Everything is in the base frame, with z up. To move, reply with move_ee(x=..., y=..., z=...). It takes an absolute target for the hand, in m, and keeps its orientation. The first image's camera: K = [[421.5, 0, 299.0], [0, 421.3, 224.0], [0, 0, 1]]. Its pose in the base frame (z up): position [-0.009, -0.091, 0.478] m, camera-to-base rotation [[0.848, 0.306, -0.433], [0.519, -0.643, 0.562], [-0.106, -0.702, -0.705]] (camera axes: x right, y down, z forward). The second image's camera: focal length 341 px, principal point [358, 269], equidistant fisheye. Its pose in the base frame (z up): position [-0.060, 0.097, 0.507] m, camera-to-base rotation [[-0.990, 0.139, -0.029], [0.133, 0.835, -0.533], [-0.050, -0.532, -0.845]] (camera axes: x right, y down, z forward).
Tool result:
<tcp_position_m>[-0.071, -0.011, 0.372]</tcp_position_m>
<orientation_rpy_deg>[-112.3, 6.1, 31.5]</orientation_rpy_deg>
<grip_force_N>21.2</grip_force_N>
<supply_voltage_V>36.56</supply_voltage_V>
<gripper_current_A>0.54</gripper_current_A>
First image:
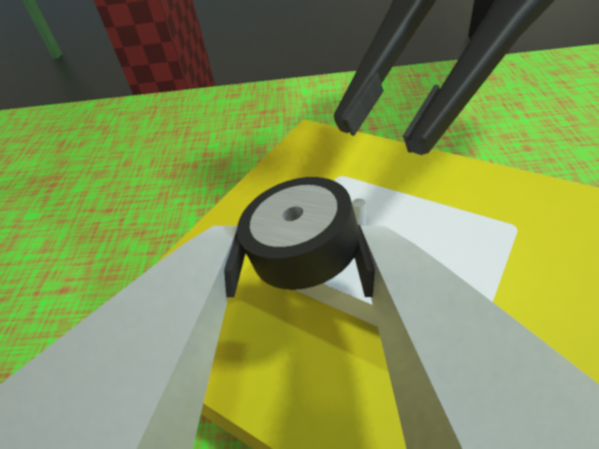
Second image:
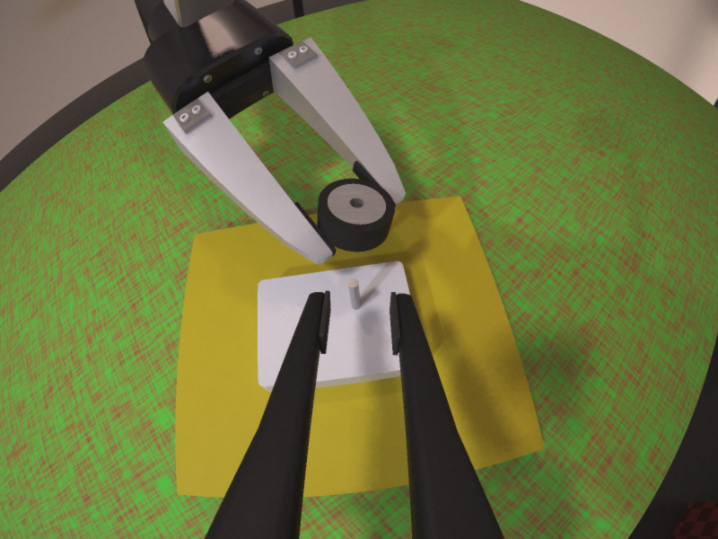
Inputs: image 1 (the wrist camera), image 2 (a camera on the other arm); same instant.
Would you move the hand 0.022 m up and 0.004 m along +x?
move_ee(x=-0.067, y=-0.011, z=0.394)
